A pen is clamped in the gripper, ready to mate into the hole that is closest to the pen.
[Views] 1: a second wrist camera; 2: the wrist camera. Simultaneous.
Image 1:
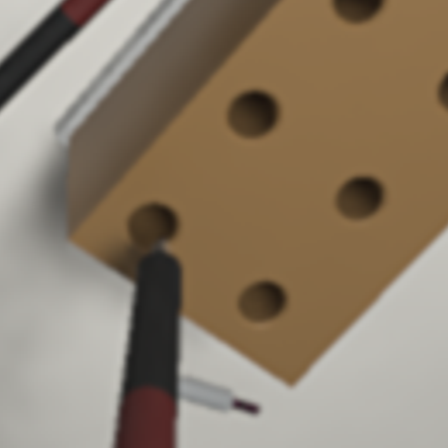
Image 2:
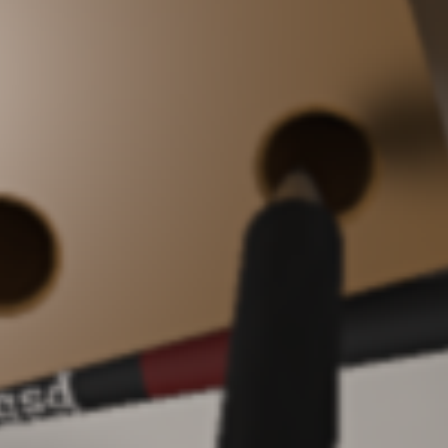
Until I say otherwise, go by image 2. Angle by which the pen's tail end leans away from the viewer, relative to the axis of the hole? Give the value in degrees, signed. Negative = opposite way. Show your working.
If it were straight, the pen would be seen about 18° from end-on
It's seen about 26° from end-on
Its tail end leans 26 - 18 = 8° away from the viewer, so its leading end points toward the viewer
So: 8
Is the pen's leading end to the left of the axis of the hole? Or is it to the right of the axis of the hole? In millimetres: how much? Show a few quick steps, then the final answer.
Leading end at [299, 169], hole at [317, 167]
Gap along the axis ≈ 3.7 mm
Pushed straight in, it lands at [303, 157]
Its miss has a component of 16.9 px to the left
Scale that way ≈ 10.56 px/mm
Offset = 16.9 / 10.56 = 1.6 mm
So: left, 1.6 mm
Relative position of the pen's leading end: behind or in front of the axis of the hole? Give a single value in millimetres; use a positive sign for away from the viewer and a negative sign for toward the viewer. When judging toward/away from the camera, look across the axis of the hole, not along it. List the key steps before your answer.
Image 2: leading end at [299, 169], hole at [317, 167]
Image 1: leading end at [162, 237], hole at [152, 228]
Let g be the gap along the axis, d the offset away from image 2's camera, and s the offset to the right in image 2
s ≈ -1.6 mm
In image 2 it looks 0.6 mm out along the axis: 0.3 g + 0.95 d + 0.01 s = 0.6
In image 1 it looks 2.2 mm out along the axis: 0.52 g - 0.84 d + 0.12 s = 2.2
Solving: g = 3.7 mm, d = -0.5 mm
So: -0.5
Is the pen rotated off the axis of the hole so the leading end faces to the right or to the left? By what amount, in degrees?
left, 6°
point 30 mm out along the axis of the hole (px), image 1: [167, 318]
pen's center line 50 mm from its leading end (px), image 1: [149, 388]
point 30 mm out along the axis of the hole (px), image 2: [285, 281]
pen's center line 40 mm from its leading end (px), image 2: [279, 417]
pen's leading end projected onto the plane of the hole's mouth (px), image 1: [160, 228]
